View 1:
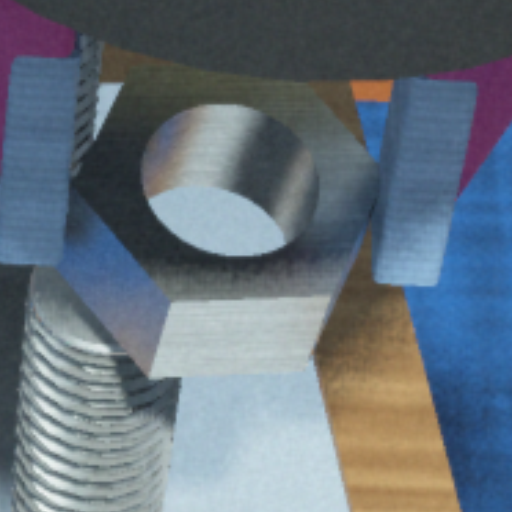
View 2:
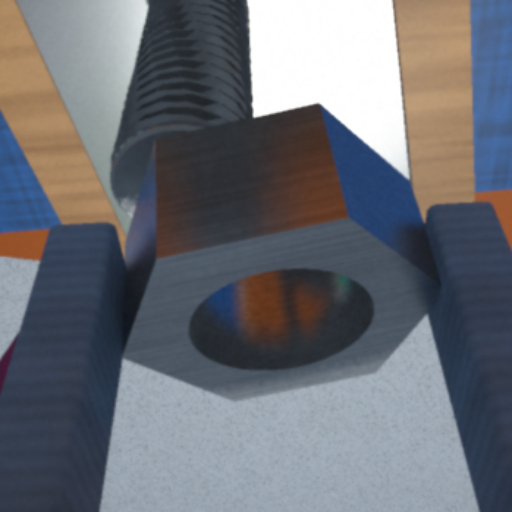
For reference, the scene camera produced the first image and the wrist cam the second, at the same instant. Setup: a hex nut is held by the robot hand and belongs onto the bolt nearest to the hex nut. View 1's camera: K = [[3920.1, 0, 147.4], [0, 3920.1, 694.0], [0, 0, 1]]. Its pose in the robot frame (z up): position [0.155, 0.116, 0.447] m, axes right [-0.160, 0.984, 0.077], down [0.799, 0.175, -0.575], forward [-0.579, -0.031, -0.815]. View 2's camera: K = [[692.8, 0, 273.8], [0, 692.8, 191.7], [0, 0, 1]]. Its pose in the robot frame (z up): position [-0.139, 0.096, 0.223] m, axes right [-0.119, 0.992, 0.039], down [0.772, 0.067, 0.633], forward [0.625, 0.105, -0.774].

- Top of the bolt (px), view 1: (110, 287)
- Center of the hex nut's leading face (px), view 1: (205, 259)
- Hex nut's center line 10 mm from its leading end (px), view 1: (223, 201)
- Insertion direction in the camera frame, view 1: [-0.08, 0.57, 0.81]
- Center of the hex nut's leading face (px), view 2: (265, 209)
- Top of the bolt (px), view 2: (182, 186)
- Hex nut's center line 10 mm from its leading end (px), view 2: (277, 290)
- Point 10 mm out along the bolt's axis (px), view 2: (175, 252)
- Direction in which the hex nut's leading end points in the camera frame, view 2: [-0.12, -0.73, 0.67]
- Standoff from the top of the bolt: 4.6 mm
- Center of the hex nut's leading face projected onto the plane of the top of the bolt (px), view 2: (263, 181)
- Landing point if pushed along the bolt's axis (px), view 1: (201, 291)
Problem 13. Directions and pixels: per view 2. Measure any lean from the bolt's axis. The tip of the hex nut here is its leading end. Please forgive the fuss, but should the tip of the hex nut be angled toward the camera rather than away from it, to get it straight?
No
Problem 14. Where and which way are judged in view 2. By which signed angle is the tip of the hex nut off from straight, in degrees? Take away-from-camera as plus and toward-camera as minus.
-8°
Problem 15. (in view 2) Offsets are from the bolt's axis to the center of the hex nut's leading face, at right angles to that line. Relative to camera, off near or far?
Near
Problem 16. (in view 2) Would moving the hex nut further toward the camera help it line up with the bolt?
No
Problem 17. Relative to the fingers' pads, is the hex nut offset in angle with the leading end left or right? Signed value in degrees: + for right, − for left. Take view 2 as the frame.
-4
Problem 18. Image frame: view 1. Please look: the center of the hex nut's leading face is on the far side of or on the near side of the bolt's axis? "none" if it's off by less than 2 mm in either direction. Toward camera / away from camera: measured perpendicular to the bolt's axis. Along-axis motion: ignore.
none
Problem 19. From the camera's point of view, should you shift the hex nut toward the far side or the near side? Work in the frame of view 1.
The near side
